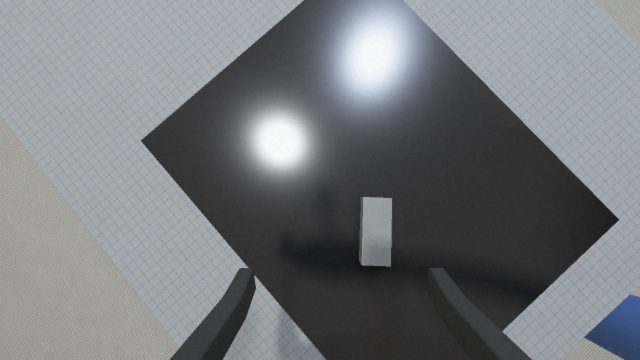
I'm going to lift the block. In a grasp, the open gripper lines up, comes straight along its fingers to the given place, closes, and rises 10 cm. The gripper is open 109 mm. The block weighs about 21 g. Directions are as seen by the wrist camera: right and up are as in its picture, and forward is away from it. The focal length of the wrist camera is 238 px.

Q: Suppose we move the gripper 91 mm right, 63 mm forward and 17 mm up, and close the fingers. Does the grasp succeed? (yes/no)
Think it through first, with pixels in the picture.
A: Open fingertips: [374, 231] and [496, 231]
Their height above the table: 10 mm
Way in: a finger hits the block at [367, 245].
Answer: no

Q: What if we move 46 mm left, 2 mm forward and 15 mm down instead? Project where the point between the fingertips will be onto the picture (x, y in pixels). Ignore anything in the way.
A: [269, 301]

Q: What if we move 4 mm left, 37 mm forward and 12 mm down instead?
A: [331, 274]
